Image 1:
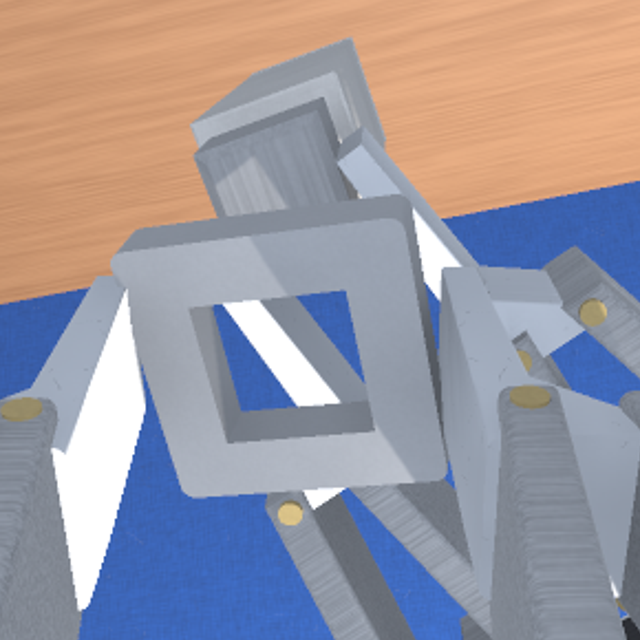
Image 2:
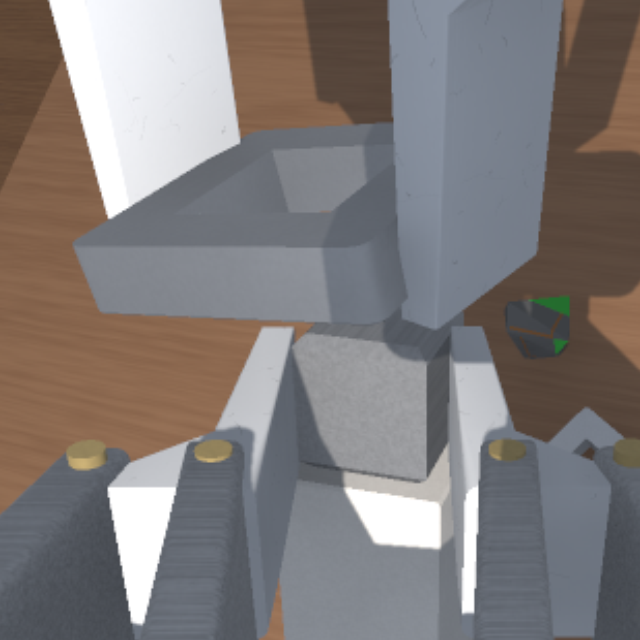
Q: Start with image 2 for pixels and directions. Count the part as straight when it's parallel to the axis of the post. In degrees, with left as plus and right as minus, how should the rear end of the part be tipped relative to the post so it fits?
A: -11°

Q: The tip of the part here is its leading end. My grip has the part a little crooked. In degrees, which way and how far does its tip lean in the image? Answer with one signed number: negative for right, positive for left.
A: -11°

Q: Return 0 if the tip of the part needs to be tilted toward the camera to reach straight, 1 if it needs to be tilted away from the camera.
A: 0

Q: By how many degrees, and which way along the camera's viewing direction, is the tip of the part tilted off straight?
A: 3° away from the camera

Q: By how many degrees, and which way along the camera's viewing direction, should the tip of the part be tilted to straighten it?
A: 3° toward the camera

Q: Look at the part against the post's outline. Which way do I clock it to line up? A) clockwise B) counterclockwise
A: B

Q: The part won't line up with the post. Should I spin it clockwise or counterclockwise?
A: Spin it 9° counterclockwise.

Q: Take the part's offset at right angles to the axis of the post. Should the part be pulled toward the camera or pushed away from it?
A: pushed

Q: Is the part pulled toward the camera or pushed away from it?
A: pulled

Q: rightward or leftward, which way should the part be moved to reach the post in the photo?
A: rightward

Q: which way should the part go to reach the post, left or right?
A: right

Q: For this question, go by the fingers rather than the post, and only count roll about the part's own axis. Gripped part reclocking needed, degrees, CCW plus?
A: -10°

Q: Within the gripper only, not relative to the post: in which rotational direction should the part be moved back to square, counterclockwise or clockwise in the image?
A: Clockwise
